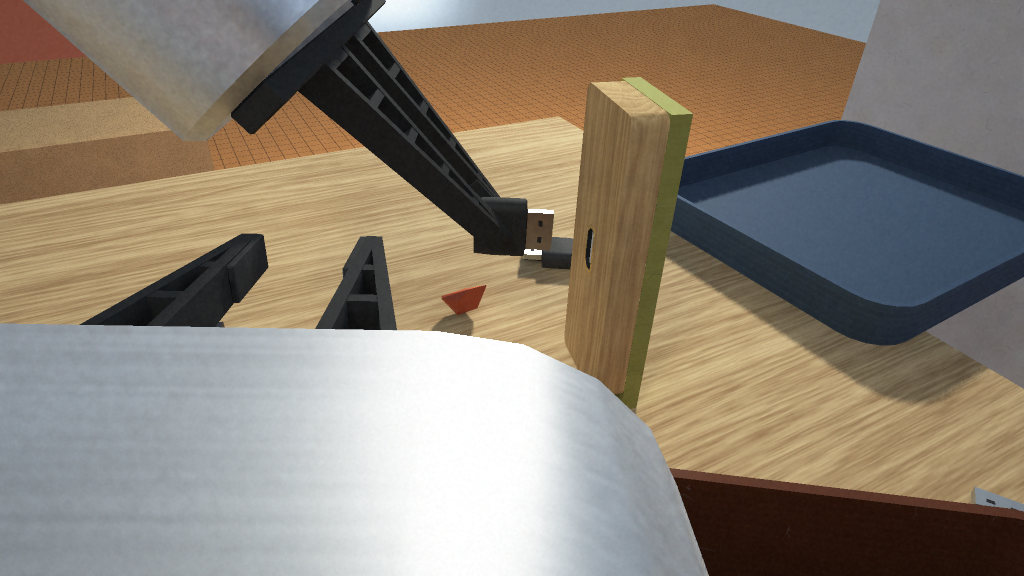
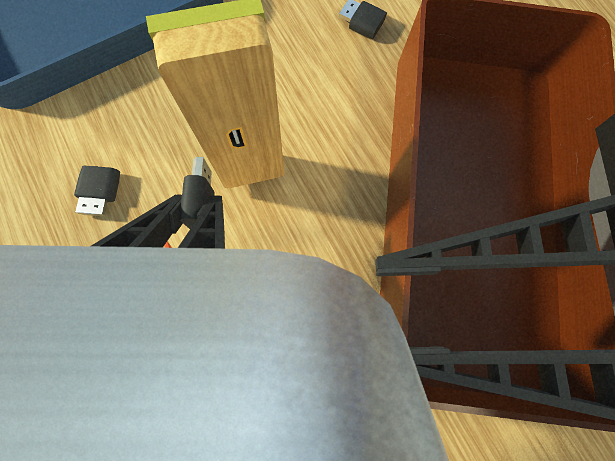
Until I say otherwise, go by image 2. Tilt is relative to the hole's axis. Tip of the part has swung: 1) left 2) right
2
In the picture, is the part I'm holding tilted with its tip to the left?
No
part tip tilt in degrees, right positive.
15
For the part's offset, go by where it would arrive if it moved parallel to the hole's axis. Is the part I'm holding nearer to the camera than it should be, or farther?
It's farther than it should be.
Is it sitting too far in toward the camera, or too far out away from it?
Too far out away from it
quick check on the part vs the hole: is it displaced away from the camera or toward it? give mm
away from the camera, 2.7 mm
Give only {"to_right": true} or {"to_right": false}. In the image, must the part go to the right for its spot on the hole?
{"to_right": true}
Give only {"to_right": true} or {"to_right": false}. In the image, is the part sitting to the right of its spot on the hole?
{"to_right": false}
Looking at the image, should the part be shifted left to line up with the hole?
No
